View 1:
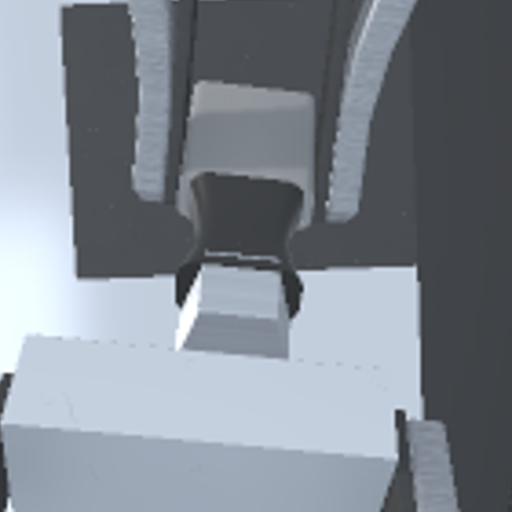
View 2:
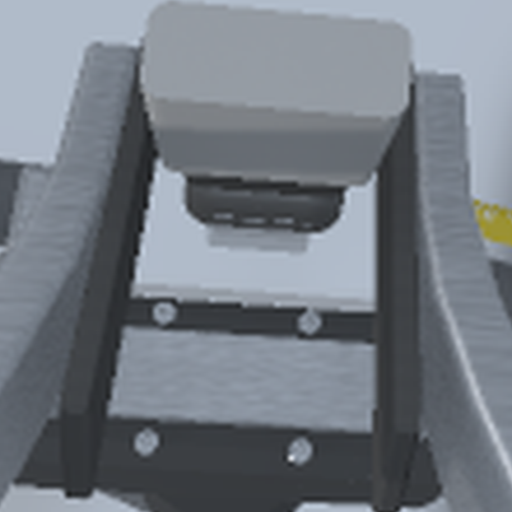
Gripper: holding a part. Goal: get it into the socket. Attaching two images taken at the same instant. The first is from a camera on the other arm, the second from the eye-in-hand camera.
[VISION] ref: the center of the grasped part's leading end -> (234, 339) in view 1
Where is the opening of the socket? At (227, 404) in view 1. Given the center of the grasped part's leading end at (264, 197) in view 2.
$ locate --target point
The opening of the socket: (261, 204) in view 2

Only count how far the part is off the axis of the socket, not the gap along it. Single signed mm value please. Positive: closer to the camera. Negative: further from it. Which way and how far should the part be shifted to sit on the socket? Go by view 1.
-1
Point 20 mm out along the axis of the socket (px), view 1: (235, 305)
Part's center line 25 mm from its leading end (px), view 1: (243, 230)
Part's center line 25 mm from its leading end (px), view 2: (268, 154)
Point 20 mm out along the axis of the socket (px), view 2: (264, 173)
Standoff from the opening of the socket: 12 mm
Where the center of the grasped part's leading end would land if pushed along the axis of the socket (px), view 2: (262, 213)
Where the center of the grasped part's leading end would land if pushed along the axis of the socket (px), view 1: (230, 398)
